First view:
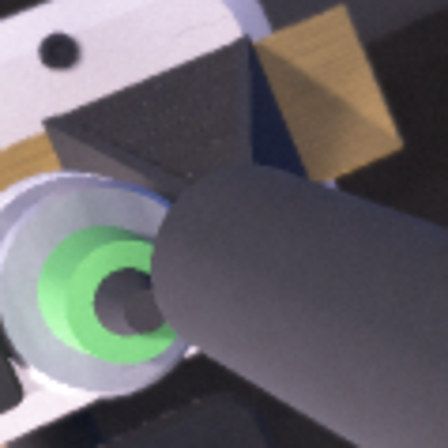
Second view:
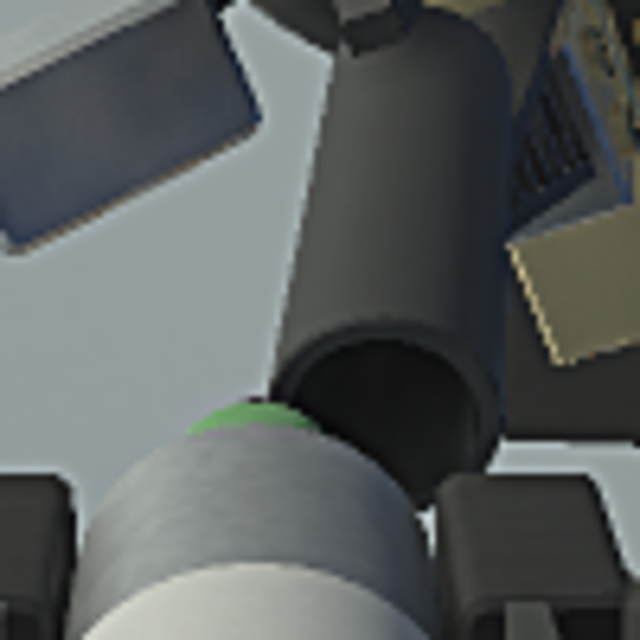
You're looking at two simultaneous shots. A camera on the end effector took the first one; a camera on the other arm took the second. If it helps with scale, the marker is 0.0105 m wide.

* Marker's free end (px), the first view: (146, 311)
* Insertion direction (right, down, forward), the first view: [-0.34, 0.03, 0.94]

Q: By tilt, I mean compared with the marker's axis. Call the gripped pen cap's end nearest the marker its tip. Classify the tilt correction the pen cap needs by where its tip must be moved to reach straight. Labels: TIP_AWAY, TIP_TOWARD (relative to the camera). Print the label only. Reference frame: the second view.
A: TIP_TOWARD

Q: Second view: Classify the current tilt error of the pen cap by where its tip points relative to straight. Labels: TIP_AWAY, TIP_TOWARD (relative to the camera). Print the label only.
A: TIP_AWAY
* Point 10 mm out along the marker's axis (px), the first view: (170, 324)

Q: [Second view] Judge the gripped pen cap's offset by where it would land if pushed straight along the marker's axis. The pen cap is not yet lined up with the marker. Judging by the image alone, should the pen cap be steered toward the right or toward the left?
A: Toward the left

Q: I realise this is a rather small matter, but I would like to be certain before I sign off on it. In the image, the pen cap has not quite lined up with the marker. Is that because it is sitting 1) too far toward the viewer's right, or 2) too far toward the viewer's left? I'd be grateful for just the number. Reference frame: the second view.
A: 1
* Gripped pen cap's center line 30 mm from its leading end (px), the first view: (428, 347)
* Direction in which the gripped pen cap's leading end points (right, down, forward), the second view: [-0.11, 0.35, -0.93]
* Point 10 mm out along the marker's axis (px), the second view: (255, 361)
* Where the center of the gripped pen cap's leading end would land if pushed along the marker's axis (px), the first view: (237, 259)
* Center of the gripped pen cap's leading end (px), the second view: (384, 421)

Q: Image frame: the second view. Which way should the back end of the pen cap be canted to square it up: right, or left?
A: It should be canted left.

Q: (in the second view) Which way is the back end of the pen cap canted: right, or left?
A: It's canted right.
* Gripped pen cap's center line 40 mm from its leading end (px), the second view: (415, 133)
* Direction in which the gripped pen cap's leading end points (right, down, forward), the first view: [-0.49, -0.09, 0.87]
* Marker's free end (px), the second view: (255, 422)
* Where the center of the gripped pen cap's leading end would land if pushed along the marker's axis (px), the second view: (385, 432)

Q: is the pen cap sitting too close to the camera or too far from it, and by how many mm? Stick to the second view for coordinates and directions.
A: too far from the camera, 1.2 mm

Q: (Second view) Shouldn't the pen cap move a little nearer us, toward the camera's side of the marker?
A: Yes
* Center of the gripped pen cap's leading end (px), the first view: (242, 260)

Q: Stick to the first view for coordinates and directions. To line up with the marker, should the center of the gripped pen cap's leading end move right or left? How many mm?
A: Left, 6.7 mm

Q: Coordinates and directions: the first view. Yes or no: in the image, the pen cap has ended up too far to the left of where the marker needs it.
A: No

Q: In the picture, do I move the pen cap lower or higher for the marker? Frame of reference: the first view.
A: Move it lower in the picture.

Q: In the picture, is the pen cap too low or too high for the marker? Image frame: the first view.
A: It's too high in the picture.
